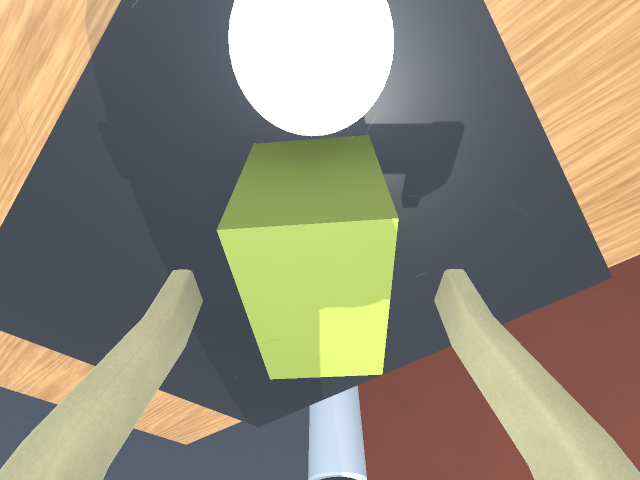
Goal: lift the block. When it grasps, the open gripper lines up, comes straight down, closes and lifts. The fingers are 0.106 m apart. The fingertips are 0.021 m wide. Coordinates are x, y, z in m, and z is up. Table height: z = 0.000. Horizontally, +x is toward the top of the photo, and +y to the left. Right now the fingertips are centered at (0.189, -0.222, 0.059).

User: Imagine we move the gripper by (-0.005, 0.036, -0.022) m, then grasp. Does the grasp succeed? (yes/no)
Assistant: no

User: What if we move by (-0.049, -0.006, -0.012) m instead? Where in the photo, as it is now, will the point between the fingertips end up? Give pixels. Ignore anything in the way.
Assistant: (330, 329)

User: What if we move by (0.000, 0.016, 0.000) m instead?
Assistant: (282, 286)

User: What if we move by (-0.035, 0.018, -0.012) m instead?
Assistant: (285, 315)

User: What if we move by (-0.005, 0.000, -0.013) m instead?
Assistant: (318, 274)

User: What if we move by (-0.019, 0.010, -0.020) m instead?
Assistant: (300, 282)

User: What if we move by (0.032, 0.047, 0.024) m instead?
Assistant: (169, 275)

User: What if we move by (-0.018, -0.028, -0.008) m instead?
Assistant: (375, 299)

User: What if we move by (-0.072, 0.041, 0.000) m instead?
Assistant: (249, 370)
